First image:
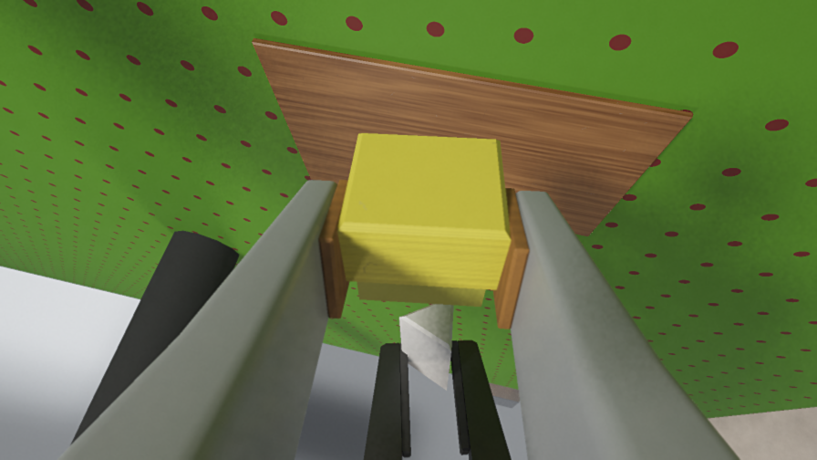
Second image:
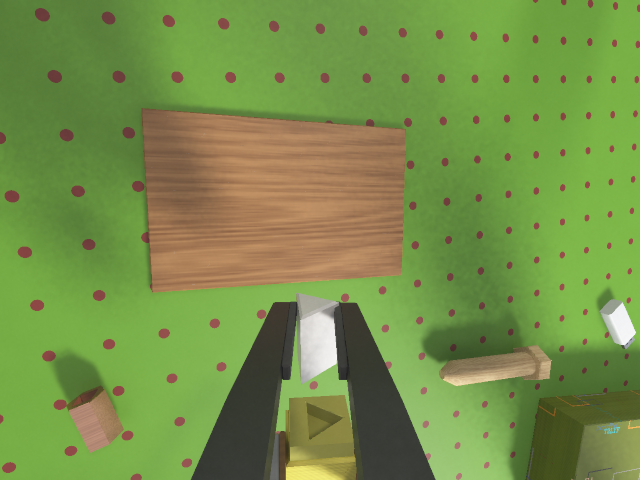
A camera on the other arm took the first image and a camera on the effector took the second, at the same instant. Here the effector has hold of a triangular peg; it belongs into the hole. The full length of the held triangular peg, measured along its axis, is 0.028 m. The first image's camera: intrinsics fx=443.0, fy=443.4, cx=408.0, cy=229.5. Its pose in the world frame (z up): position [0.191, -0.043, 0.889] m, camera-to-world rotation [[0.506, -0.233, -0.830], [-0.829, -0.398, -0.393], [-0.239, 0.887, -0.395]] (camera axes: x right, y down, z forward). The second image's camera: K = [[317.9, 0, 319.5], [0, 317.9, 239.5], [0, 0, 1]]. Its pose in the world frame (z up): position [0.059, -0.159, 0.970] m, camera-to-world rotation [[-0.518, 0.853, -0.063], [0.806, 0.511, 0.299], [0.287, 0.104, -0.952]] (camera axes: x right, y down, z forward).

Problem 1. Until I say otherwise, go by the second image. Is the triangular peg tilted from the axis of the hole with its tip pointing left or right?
right

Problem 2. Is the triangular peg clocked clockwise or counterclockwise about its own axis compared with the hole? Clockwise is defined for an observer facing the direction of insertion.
counterclockwise

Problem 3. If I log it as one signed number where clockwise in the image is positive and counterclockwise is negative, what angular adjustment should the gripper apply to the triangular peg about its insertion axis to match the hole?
3°

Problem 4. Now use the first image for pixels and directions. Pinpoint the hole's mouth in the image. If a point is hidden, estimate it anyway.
[422, 259]

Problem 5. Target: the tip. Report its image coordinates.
[435, 319]

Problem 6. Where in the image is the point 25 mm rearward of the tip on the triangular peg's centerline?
[433, 359]

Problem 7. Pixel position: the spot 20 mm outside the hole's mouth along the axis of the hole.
[419, 307]

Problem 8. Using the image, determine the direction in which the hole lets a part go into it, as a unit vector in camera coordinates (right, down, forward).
[0.01, -0.64, -0.77]

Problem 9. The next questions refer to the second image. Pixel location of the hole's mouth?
[319, 418]

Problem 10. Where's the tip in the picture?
[311, 367]

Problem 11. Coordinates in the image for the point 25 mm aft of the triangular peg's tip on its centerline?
[311, 310]

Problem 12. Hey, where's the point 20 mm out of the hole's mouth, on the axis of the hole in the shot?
[322, 380]

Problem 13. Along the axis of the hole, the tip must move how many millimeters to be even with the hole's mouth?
26.1 mm

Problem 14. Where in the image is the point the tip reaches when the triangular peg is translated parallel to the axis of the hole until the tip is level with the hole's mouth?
[309, 418]

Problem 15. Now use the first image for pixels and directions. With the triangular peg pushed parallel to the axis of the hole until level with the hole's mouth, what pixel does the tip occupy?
[441, 259]
